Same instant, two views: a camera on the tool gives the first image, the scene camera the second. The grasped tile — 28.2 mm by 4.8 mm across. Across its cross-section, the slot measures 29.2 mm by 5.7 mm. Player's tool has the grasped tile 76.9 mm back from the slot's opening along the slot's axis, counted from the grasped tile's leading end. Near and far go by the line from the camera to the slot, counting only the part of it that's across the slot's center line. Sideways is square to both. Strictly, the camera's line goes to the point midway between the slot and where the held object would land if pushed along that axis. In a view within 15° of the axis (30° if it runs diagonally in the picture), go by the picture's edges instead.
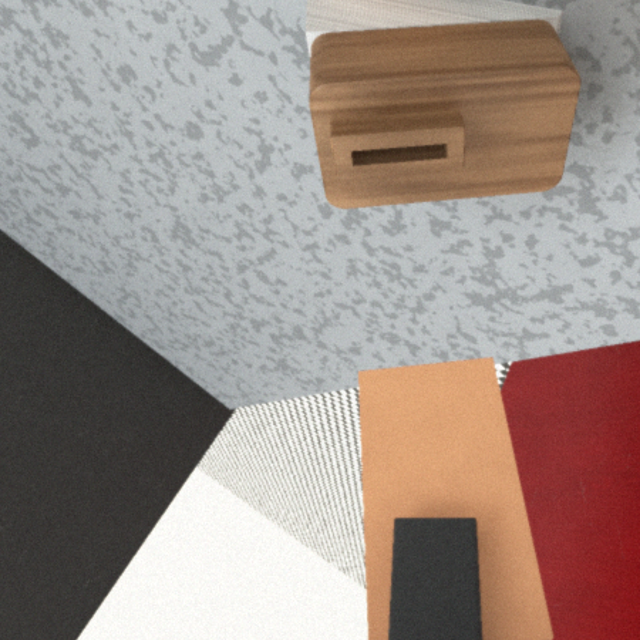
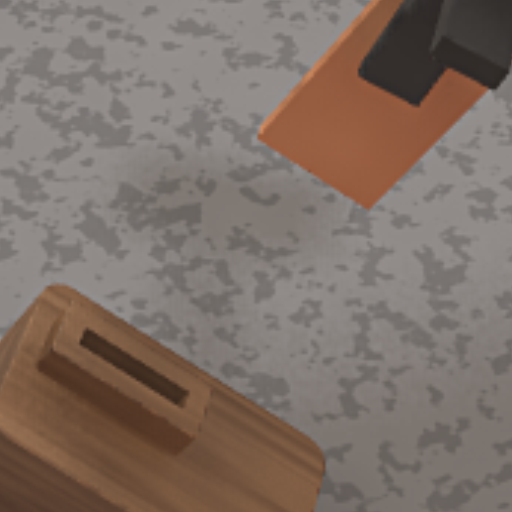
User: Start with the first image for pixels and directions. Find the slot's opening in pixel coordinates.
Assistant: (399, 154)

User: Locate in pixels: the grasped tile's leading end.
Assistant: (426, 369)

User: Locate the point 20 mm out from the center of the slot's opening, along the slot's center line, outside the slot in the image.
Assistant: (406, 199)

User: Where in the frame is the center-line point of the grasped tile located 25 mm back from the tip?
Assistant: (441, 488)

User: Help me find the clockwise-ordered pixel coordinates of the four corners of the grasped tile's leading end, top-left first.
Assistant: (358, 370), (492, 356), (491, 368), (360, 382)

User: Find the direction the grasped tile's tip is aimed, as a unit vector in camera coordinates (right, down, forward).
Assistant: [-0.12, -0.72, 0.69]

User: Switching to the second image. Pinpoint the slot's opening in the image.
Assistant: (134, 368)

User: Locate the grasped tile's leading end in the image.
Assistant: (314, 167)

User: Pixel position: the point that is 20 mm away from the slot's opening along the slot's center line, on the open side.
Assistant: (177, 323)

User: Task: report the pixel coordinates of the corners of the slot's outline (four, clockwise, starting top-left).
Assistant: (85, 326), (189, 392), (183, 409), (78, 344)

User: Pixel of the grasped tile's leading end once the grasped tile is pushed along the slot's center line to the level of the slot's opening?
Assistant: (135, 355)

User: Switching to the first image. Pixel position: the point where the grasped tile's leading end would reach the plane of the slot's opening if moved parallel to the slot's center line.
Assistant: (396, 145)

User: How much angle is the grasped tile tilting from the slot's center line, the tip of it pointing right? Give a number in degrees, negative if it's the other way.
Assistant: 0

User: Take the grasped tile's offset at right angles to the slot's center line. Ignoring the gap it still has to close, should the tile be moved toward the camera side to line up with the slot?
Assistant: No

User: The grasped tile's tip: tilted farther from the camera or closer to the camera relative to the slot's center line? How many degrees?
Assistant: 0°
